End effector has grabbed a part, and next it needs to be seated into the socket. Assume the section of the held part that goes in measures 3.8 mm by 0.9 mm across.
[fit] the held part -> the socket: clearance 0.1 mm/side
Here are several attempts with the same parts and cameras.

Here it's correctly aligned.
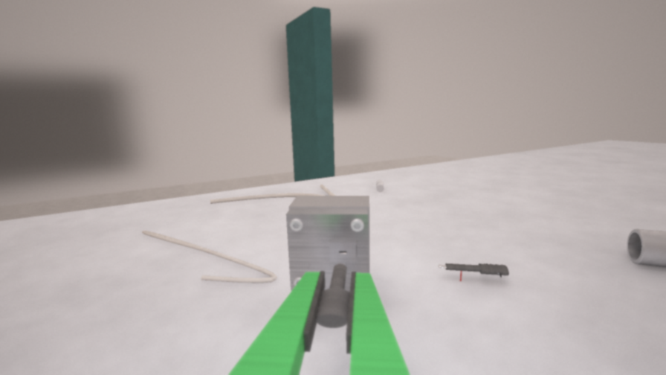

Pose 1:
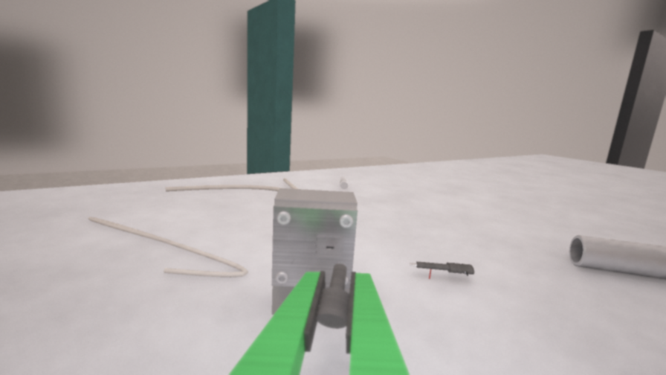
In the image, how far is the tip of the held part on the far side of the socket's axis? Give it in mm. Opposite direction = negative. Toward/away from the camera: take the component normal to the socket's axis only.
3.5
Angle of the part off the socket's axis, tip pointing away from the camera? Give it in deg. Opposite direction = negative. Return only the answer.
1
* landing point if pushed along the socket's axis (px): [339, 253]
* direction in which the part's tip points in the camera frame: [0.10, -0.23, 0.97]
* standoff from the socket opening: 11.2 mm

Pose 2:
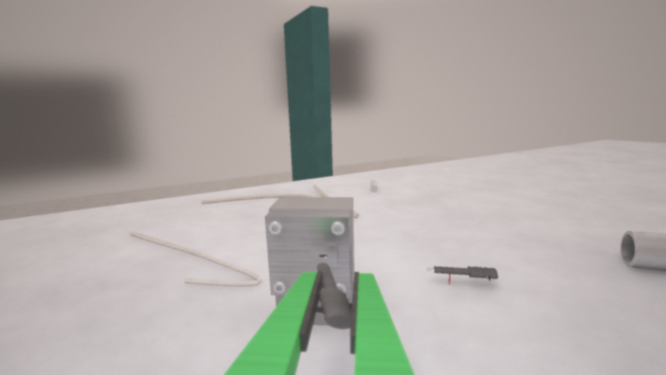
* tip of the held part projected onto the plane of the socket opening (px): [323, 256]
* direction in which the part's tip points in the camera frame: [-0.19, -0.26, 0.95]
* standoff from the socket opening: 6.7 mm

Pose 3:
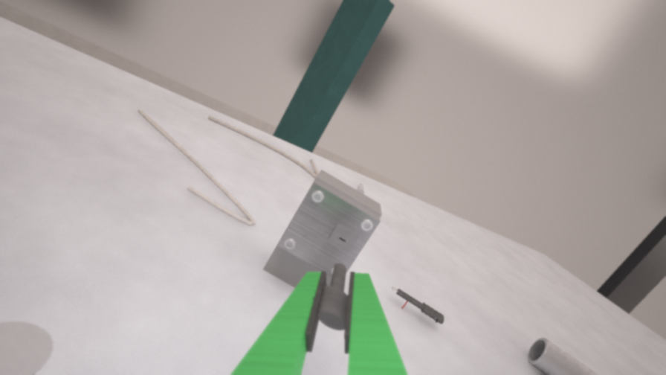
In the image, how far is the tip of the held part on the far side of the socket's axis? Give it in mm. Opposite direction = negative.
0.5
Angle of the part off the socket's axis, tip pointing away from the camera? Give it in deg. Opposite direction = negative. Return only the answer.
0
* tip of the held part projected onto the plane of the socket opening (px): [344, 241]
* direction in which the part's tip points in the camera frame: [0.10, -0.23, 0.97]
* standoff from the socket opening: 27.3 mm

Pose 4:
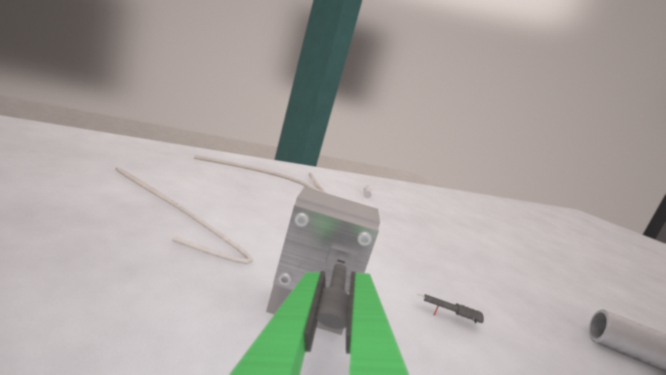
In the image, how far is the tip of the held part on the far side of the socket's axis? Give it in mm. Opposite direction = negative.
0.1
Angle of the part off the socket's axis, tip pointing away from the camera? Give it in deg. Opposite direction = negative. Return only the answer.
0
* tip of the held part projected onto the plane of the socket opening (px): [341, 261]
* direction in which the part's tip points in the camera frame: [0.10, -0.23, 0.97]
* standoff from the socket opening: 1.4 mm

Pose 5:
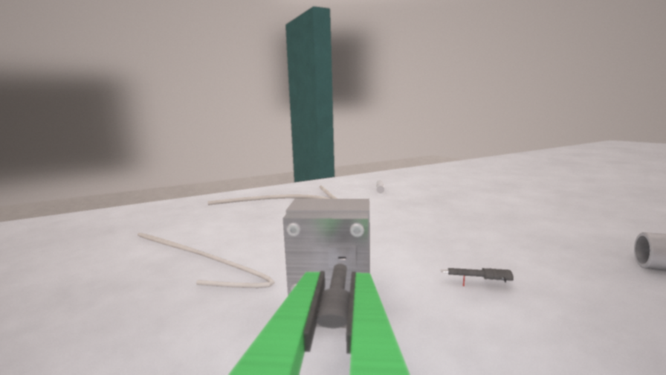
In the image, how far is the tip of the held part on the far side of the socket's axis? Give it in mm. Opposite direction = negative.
0.1
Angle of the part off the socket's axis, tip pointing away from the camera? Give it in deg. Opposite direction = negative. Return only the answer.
0
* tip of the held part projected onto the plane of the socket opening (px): [342, 258]
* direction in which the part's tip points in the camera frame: [0.10, -0.23, 0.97]
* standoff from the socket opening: 5.4 mm

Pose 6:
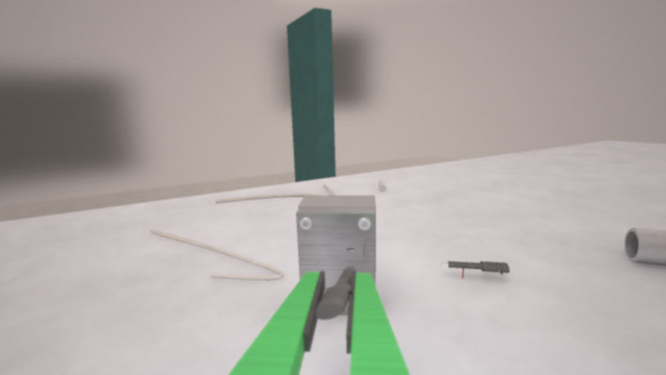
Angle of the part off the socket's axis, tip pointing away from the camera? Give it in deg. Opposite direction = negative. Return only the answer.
6
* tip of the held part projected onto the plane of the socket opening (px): [353, 249]
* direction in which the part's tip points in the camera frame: [0.23, -0.11, 0.97]
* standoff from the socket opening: 20.5 mm

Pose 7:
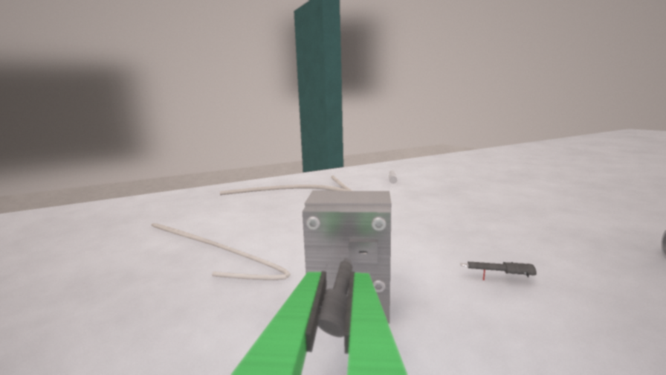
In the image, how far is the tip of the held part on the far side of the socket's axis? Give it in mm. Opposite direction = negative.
3.2
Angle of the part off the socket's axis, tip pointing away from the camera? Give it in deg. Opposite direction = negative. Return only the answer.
-5
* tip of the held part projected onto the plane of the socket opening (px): [348, 256]
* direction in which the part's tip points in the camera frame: [0.17, -0.34, 0.92]
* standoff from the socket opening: 3.2 mm
